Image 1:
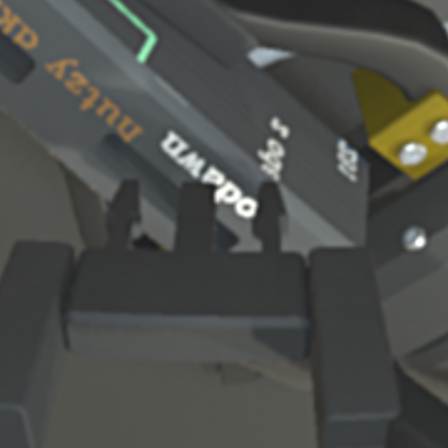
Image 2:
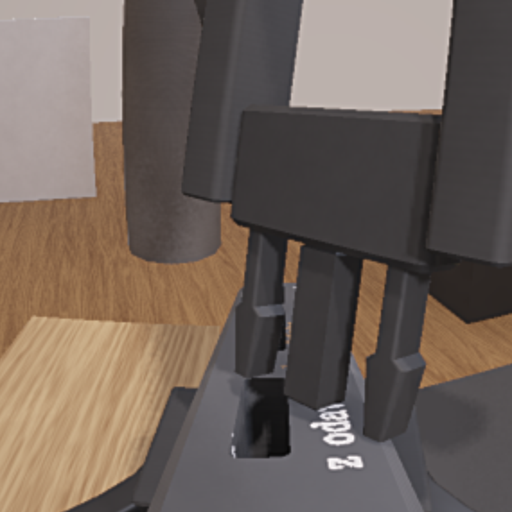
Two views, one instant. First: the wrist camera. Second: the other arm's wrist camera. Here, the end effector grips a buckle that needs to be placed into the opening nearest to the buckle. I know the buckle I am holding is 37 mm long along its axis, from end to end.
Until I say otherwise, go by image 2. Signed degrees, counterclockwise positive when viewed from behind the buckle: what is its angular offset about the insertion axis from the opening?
+43
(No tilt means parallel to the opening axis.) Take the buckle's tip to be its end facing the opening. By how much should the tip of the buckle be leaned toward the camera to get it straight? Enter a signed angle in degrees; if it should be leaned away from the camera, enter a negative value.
4°
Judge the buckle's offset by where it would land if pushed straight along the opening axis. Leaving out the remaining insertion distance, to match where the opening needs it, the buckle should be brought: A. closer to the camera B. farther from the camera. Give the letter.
B
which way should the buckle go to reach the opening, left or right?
left
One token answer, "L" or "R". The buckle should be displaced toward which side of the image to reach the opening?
L
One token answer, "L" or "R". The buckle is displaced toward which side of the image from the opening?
R
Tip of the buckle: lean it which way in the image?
Right
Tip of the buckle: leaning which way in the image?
Left
